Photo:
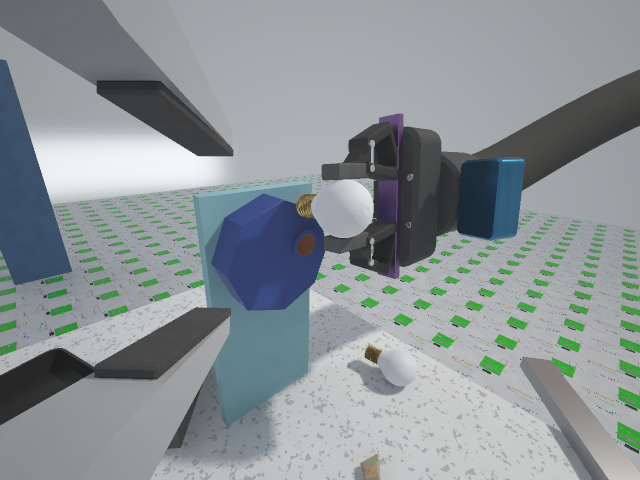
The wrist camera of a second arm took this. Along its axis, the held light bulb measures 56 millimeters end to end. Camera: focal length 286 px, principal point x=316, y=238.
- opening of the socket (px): x=306, y=245
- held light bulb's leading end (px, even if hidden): x=304, y=205
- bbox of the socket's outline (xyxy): [297, 234, 315, 255]
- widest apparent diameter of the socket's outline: 23 px
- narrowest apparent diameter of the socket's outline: 16 px
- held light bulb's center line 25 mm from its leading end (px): x=328, y=207
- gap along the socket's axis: 2.2 mm
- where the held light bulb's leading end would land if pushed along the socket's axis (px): x=302, y=204
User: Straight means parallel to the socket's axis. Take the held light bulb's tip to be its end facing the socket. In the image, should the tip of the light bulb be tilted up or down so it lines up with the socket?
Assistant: up
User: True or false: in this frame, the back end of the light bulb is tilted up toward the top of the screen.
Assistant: True
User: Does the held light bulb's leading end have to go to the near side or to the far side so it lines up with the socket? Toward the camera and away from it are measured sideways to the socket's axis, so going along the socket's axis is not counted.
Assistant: far side
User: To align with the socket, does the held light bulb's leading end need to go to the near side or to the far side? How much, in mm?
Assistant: far side, 18.8 mm
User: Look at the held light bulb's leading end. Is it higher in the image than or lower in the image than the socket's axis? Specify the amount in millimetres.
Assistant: higher, 26.8 mm
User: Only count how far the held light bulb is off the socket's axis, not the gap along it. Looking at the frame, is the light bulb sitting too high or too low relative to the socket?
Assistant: Too high
